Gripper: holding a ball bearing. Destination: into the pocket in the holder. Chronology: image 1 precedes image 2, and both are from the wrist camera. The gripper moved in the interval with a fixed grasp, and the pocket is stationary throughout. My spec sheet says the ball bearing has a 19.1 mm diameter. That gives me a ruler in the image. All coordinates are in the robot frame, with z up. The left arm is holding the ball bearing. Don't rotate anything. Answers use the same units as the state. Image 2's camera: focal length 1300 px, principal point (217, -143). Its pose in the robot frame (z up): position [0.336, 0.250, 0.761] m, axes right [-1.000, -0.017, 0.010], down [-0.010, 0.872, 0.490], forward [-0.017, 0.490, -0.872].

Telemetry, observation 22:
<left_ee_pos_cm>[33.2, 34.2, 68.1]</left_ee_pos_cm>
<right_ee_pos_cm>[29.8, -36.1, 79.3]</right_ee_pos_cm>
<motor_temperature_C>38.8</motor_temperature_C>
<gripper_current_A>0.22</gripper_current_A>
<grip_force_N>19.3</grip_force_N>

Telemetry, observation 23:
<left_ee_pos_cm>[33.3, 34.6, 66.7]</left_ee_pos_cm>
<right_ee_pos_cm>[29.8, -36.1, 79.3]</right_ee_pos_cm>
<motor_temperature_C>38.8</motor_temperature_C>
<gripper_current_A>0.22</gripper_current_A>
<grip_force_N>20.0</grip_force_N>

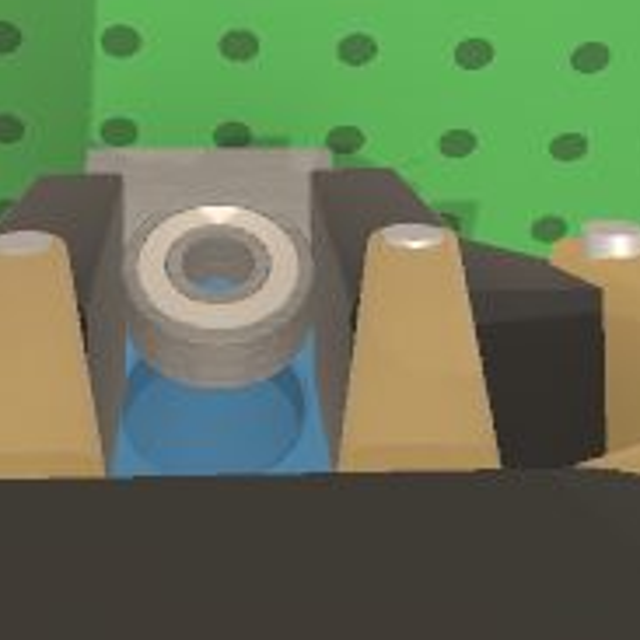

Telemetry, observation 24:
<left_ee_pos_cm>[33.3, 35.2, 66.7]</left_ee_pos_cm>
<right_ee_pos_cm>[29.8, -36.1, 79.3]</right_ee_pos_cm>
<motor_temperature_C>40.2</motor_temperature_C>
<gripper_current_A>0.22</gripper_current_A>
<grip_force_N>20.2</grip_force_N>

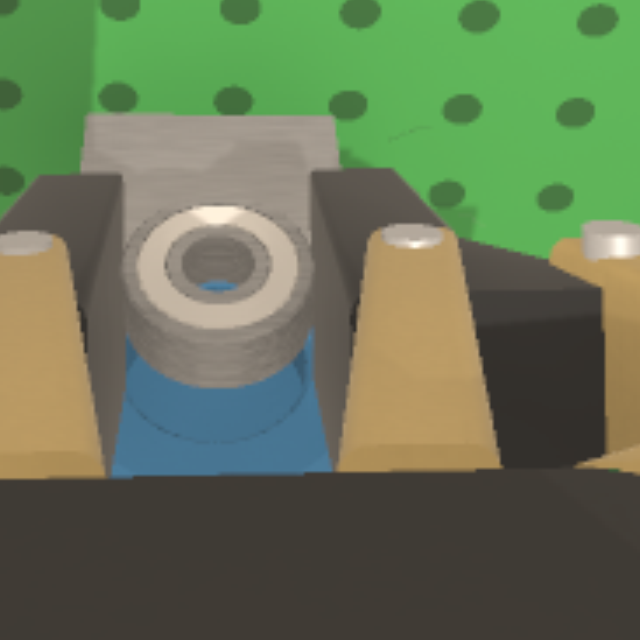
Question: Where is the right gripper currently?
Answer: [29.8, -36.1, 79.3]
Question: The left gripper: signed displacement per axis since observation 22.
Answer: [0.1, 1.0, -1.4]
